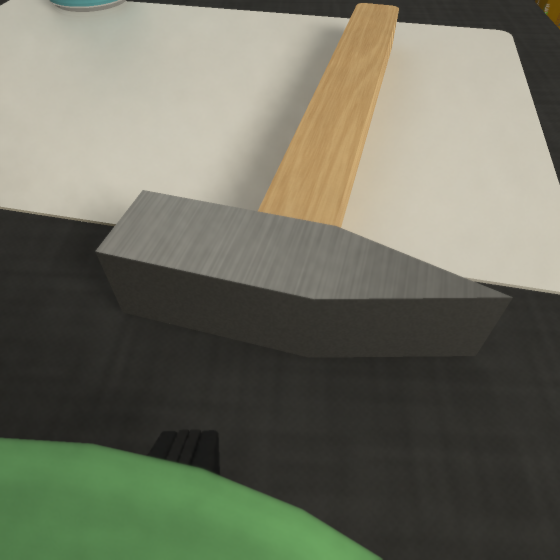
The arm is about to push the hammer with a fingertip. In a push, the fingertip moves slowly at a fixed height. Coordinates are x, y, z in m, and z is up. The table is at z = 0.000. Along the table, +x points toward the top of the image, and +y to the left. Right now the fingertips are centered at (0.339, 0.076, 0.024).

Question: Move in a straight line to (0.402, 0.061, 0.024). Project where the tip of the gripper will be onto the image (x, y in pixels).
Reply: (267, 259)

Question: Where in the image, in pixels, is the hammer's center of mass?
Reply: (277, 251)

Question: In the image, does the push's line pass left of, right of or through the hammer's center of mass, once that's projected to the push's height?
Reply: Through it

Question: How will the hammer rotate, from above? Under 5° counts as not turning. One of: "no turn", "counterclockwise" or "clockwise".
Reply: no turn
